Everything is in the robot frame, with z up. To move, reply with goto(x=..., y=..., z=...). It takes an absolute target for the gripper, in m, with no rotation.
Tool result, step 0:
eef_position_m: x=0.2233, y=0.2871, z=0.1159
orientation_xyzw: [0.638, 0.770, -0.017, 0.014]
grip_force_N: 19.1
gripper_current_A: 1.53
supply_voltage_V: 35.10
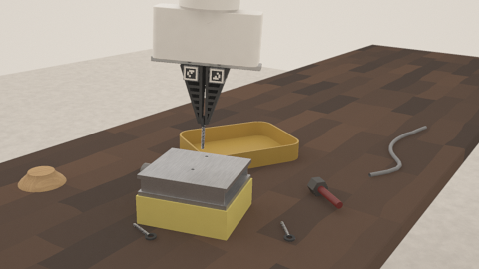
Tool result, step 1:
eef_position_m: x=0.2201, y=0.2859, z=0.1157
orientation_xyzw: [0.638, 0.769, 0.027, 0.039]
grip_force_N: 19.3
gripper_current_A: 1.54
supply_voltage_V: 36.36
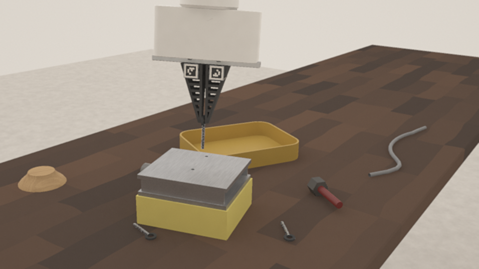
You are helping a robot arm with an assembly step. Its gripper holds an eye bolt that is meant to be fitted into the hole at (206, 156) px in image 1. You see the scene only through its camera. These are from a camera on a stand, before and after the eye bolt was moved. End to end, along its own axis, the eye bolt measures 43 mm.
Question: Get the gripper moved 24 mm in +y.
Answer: goto(x=0.2201, y=0.3099, z=0.1157)

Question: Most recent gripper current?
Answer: 1.54 A

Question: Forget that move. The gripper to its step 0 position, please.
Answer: goto(x=0.2233, y=0.2871, z=0.1159)
